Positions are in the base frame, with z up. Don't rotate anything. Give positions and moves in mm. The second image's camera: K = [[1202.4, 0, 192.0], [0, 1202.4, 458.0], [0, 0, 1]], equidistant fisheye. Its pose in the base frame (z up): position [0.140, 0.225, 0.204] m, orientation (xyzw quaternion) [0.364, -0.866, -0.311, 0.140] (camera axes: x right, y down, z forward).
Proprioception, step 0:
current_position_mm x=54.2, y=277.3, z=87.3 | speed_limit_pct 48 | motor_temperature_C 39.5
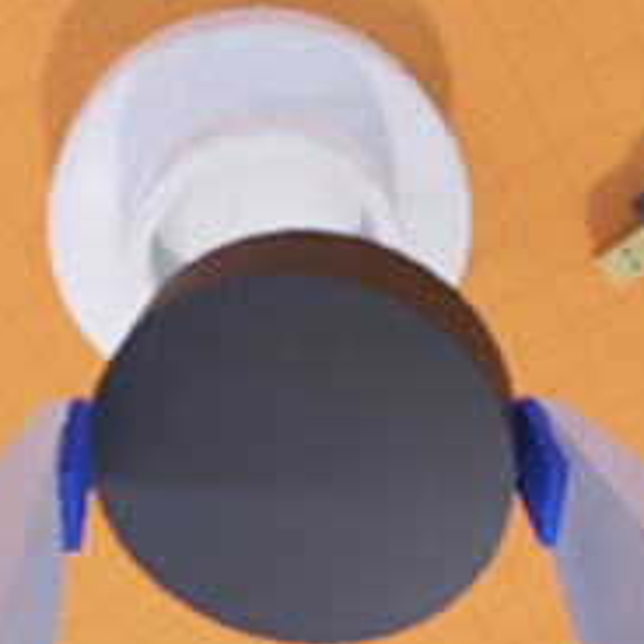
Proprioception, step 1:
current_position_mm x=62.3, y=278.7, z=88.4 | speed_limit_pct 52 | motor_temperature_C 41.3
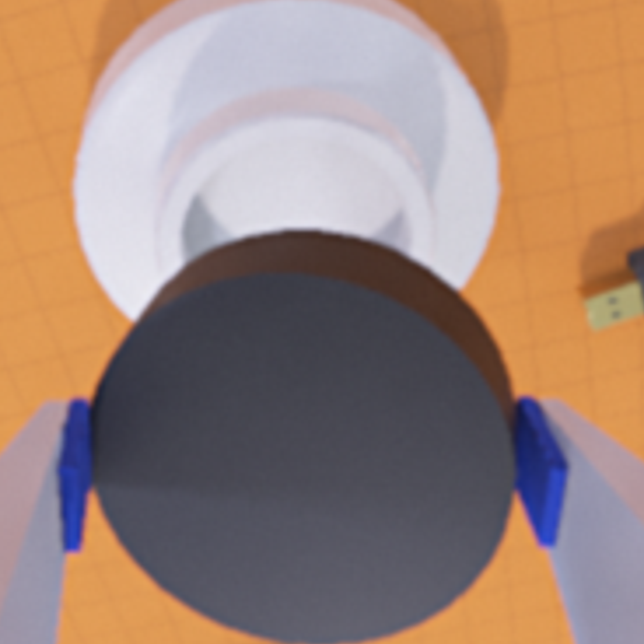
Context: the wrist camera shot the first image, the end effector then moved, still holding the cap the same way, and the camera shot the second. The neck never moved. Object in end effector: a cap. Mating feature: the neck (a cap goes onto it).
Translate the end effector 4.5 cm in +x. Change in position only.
x=45.0, y=0.0, z=0.0
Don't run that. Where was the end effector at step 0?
x=54.2, y=277.3, z=87.3
